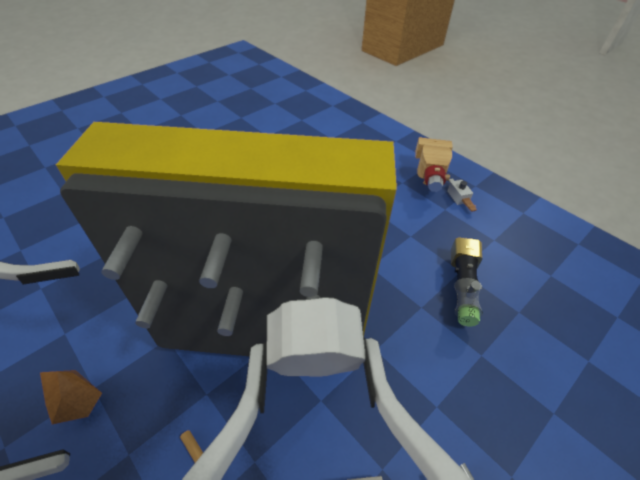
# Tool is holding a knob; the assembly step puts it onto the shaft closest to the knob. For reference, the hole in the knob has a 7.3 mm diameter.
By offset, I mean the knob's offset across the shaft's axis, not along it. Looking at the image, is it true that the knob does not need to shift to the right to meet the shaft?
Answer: Yes
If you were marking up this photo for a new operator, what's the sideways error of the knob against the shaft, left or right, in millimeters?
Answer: Right, 3 mm
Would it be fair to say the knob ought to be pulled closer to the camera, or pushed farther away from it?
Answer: pulled
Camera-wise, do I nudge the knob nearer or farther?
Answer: nearer
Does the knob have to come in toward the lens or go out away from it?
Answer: in
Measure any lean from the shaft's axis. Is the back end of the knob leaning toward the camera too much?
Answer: No
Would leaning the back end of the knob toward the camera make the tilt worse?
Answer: No
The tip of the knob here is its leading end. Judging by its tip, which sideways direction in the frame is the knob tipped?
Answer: Left
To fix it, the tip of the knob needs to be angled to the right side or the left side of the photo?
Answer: It needs to be angled to the right side.
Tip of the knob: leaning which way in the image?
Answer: Left
